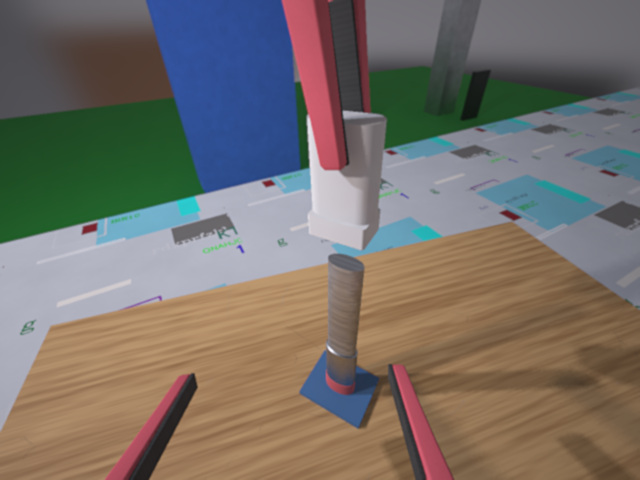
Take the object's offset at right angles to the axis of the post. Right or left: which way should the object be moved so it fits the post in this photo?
right
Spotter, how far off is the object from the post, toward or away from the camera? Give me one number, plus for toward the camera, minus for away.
-5.9 mm
